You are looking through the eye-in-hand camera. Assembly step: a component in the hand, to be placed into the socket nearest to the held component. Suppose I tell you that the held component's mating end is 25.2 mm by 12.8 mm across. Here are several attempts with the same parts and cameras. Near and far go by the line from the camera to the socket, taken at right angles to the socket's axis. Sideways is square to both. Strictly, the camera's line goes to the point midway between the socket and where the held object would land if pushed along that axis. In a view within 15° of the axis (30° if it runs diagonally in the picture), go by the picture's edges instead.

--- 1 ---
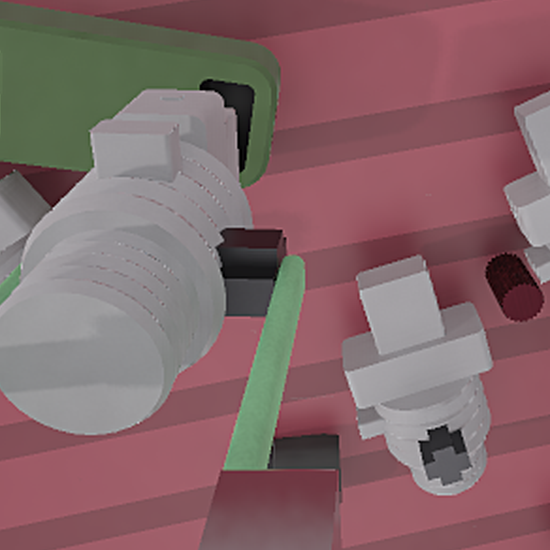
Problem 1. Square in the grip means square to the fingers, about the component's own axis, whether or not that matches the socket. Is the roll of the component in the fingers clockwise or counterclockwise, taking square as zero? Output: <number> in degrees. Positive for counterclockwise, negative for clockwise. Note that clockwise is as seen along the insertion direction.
-2
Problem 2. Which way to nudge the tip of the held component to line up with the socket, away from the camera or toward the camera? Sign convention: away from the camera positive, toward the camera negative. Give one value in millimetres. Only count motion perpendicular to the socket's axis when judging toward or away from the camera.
-2.0
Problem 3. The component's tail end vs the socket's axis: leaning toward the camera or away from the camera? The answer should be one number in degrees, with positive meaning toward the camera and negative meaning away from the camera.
-7

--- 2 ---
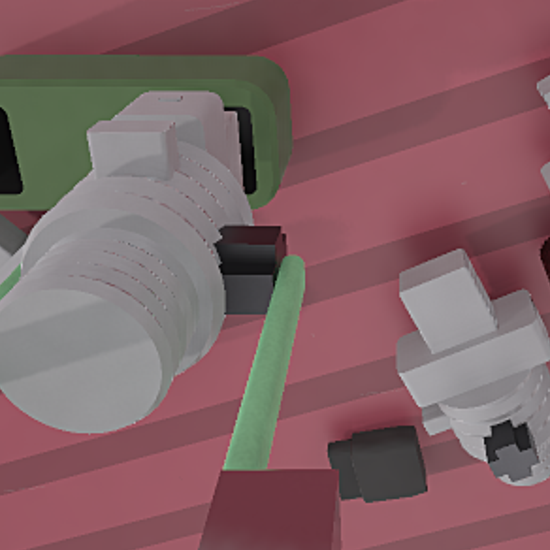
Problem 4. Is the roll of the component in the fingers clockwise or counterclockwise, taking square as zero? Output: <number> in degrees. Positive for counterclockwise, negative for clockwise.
0
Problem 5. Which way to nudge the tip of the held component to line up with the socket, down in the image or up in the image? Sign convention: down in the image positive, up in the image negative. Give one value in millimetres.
3.6
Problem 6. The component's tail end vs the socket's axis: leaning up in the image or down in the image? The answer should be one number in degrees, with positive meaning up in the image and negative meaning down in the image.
1

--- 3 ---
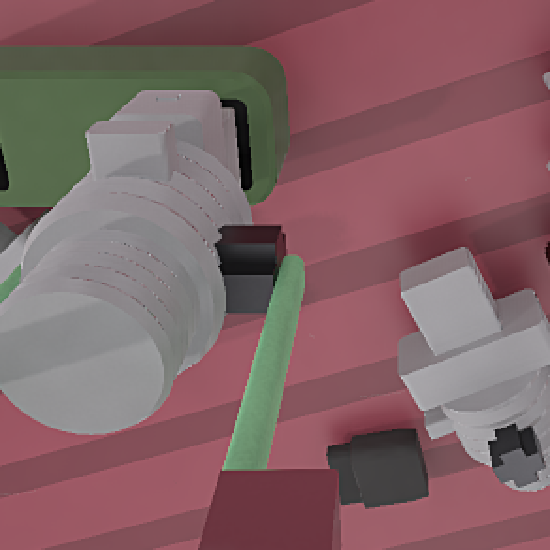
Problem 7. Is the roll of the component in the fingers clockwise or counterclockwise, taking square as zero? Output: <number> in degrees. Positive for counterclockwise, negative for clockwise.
0
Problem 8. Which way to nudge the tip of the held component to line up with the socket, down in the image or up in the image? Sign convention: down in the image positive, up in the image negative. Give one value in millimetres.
-0.1
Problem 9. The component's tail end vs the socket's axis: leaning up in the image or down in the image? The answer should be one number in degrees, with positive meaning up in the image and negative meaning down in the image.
0
